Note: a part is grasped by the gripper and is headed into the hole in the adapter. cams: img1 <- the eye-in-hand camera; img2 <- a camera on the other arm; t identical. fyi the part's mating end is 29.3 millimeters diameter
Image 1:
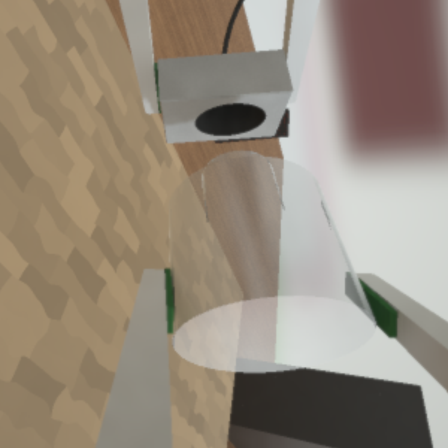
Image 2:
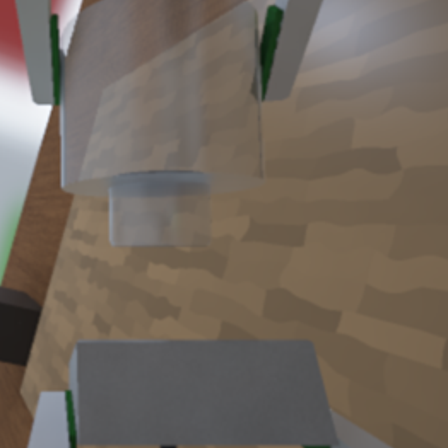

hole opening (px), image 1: (230, 120)
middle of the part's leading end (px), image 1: (236, 173)
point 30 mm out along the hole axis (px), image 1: (238, 181)
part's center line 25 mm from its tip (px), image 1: (247, 225)
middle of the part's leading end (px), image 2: (159, 245)
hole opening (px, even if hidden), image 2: (158, 352)
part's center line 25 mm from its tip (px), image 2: (157, 162)
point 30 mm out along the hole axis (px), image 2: (148, 253)
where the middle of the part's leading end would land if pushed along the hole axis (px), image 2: (171, 348)
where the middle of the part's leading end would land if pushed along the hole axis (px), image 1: (228, 112)

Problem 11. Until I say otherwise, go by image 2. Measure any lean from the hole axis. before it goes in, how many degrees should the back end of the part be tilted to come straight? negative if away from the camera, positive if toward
-20.5°

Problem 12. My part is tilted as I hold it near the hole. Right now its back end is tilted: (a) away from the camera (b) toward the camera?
b

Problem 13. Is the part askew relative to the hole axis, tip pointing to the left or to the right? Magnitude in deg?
4.8° left

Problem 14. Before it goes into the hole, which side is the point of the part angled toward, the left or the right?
It's angled toward the left.

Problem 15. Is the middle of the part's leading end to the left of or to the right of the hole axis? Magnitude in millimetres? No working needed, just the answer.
3.7 mm right

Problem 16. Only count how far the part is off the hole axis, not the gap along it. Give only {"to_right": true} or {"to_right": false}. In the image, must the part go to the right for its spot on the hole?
{"to_right": false}

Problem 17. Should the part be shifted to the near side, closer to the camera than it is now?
No
